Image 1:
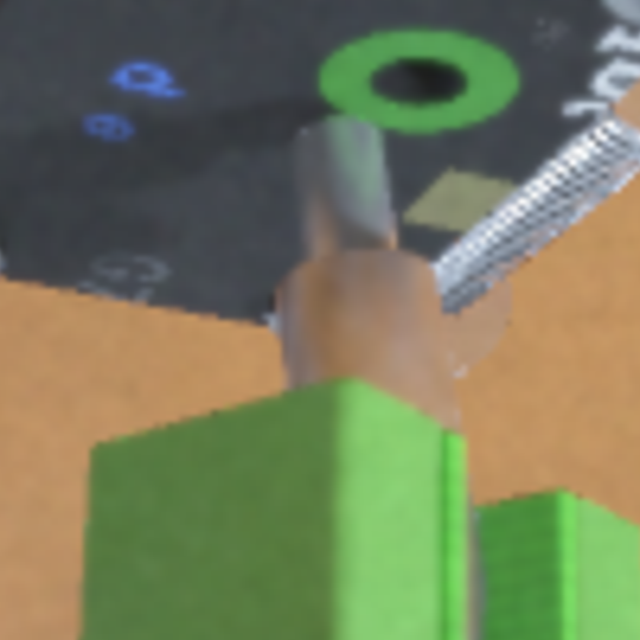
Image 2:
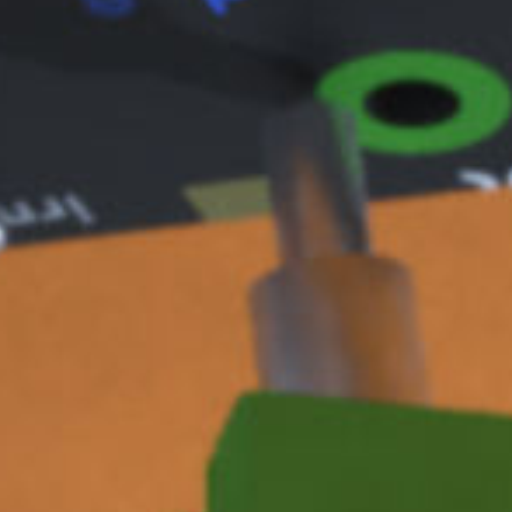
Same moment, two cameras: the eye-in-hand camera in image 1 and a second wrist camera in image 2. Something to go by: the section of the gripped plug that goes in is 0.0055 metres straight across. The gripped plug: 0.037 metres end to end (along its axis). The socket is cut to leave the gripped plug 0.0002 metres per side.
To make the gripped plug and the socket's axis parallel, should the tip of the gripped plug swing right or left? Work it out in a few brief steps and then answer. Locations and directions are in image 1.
Tip at (333, 132)
10 mm back along its center line: (354, 275)
If it were straight, that would be at (330, 281)
The difference has a component of 23.8 px right
At about 17.1 px/mm, that's 23.8 / 17.1 = 1.4 mm
Its tail end leans asin(1.4 / 10) = 8° that way, so its tip points left
Answer: Right
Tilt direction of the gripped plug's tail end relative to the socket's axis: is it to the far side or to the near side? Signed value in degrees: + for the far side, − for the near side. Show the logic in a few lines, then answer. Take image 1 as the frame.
Tip at (333, 132)
10 mm back along its center line: (354, 275)
If it were straight, that would be at (330, 281)
The difference has a component of 4.8 px to the near side
At about 7.24 px/mm, that's 4.8 / 7.24 = 0.7 mm
Its tail end leans asin(0.7 / 10) = 4° that way, so its tip points to the far side
Answer: -4
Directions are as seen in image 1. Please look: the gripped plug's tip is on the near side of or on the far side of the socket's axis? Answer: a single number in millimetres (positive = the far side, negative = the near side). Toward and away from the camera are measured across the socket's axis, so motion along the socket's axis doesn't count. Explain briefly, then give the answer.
Image 1: tip at (333, 132), socket at (418, 81)
Image 2: tip at (306, 111), socket at (411, 103)
Let g be the gap along the axis, d the offset away from image 1's camera, and s the offset to the right in image 1
s ≈ -5.0 mm
In image 1 it looks 3.1 mm out along the axis: 0.86 g + 0.51 d + 0.01 s = 3.1
In image 2 it looks -6.1 mm across the axis (right is positive): -0.78 d + 0.63 s = -6.1
Solving: g = 1.4 mm, d = 3.8 mm
Answer: 3.8
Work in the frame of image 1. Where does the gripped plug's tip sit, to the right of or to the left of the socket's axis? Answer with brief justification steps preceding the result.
Tip at (333, 132), socket at (418, 81)
Gap along the axis ≈ 1.4 mm
Pushed straight in, it lands at (334, 112)
Its miss has a component of 84.0 px left
Scale that way ≈ 16.65 px/mm
Offset = 84.0 / 16.65 = 5.0 mm
Answer: Left
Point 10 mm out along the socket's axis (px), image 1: (418, 232)
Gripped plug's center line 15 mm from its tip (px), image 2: (339, 352)
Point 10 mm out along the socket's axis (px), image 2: (411, 257)
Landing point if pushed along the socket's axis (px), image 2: (307, 90)
